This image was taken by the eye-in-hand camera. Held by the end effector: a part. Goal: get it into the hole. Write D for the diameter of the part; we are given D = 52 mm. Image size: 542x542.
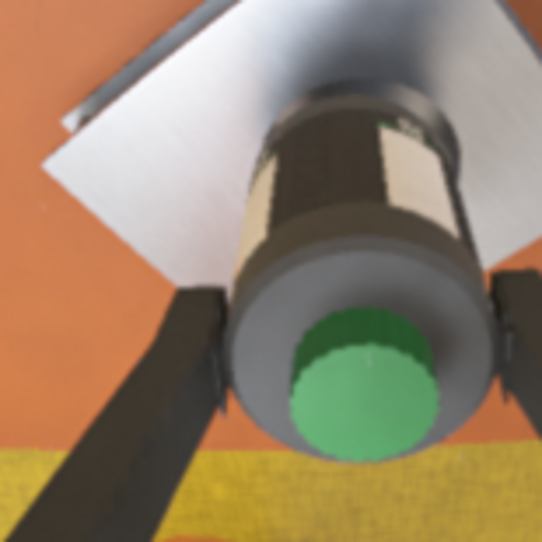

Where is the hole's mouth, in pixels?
(360, 169)
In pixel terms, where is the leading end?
(353, 188)
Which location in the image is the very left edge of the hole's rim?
(259, 175)
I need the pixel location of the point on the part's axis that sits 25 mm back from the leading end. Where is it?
(355, 233)
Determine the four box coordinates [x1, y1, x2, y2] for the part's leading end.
[259, 100, 446, 269]
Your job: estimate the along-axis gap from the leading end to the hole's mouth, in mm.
12.1
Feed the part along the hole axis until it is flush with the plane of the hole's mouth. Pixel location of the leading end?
(351, 163)
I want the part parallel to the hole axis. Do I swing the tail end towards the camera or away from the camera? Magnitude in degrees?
9 degrees away
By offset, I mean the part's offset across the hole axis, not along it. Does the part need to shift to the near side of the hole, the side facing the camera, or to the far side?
far
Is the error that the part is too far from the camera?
No
